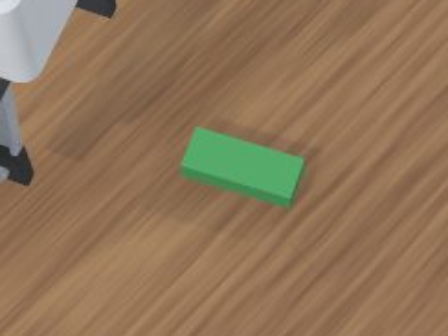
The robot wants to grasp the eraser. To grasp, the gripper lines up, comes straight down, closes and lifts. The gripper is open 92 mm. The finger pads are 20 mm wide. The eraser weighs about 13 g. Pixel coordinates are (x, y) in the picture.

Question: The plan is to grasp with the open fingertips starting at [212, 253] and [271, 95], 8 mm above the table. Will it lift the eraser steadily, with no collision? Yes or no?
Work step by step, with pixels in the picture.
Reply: Way in: clear.
The fingers overlap it by 5 mm from their tips.
Width at the pads: 22 mm
Once gripped, the pads press on it head-on.
Weight: about 13 g
Center of mass: [243, 167], 1 mm horizontally from the middle of where it's gripped
The pads can hold that.
Answer: Yes
